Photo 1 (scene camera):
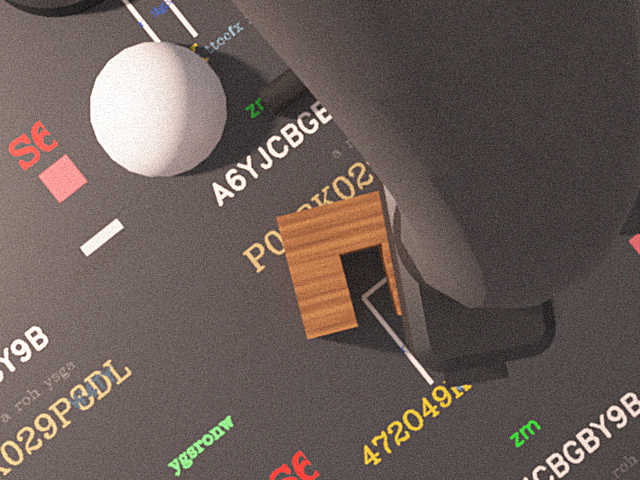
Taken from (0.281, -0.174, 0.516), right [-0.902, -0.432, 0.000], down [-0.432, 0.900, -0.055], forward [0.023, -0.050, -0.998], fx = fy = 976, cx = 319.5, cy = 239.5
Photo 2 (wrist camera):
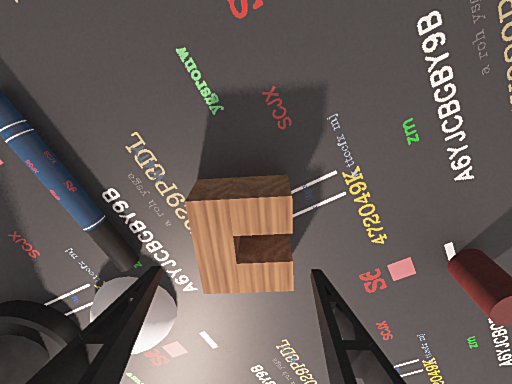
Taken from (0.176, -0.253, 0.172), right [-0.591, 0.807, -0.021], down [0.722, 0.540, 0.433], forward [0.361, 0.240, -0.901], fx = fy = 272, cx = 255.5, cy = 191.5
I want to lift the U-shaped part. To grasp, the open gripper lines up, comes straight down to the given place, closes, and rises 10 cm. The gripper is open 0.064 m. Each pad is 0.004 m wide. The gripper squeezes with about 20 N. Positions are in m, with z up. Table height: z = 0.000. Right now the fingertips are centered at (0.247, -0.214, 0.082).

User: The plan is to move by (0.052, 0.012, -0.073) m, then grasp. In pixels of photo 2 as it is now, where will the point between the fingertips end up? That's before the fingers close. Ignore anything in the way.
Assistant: (218, 253)

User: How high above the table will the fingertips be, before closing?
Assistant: 0.009 m

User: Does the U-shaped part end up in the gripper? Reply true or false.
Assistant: false

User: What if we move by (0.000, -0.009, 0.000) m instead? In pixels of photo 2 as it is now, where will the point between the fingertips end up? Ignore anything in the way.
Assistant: (219, 261)

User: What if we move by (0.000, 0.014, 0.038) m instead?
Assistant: (261, 376)

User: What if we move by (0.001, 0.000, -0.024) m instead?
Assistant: (239, 239)

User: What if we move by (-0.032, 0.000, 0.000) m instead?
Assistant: (282, 219)
